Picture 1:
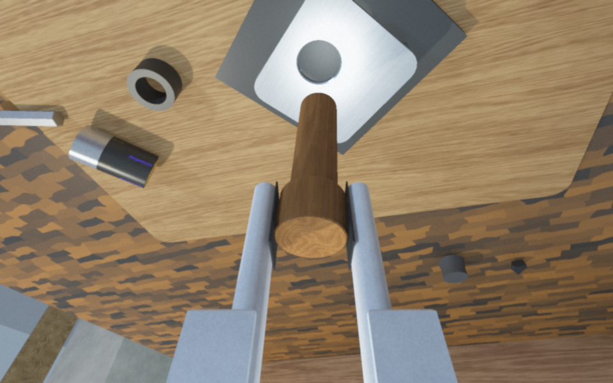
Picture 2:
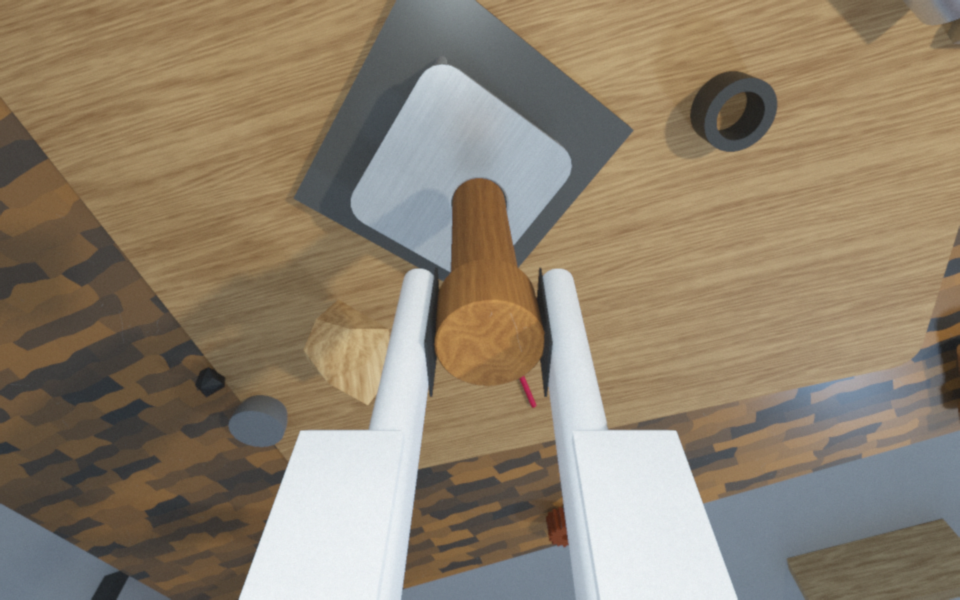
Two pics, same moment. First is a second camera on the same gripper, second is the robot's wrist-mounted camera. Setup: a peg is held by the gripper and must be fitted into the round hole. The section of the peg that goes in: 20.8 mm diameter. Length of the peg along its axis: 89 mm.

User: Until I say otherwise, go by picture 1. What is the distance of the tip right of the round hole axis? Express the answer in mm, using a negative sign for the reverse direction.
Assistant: +2
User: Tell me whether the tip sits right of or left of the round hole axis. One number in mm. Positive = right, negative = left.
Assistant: +2
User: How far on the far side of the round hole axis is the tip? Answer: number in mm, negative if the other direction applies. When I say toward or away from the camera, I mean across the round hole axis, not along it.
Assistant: +13
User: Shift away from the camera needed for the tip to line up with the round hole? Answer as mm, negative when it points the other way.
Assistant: -13
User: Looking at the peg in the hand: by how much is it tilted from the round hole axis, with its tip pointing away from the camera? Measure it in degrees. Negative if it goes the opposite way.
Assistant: 0
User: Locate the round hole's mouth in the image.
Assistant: (318, 63)
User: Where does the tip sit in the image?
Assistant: (318, 108)
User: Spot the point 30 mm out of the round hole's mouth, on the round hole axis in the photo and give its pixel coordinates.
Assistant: (317, 88)
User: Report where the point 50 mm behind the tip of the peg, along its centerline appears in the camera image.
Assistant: (314, 168)
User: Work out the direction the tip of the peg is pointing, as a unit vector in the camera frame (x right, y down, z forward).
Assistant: [0.05, -0.73, 0.68]
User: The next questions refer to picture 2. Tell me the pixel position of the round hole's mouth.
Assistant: (479, 205)
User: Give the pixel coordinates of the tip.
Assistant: (478, 203)
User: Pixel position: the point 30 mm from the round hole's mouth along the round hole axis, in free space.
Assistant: (481, 235)
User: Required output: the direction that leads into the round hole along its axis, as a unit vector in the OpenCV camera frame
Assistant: [-0.05, -0.56, 0.82]
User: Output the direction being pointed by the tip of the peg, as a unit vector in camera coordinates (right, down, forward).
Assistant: [-0.05, -0.56, 0.82]
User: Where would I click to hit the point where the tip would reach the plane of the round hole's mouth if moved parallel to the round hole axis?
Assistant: (476, 177)
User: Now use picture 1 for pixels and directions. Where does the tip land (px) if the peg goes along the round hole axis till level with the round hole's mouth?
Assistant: (320, 84)
